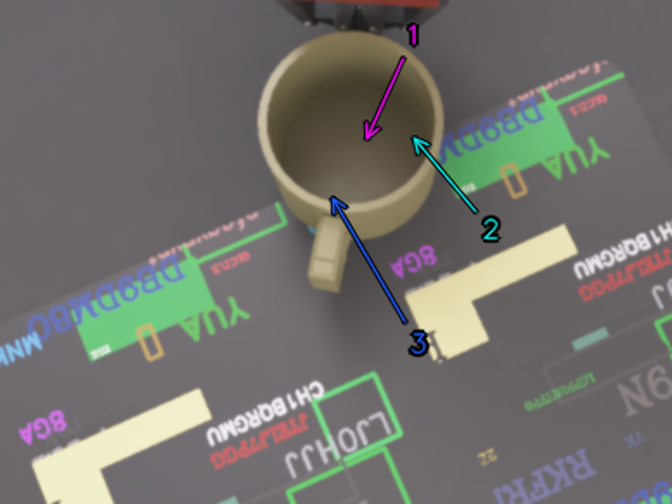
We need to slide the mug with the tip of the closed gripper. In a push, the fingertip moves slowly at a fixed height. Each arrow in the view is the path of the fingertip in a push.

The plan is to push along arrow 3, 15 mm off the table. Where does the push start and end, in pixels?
From (405, 322) to (333, 198)

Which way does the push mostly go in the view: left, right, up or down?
up

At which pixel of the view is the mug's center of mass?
(350, 156)

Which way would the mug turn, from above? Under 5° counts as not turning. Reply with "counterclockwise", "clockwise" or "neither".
clockwise
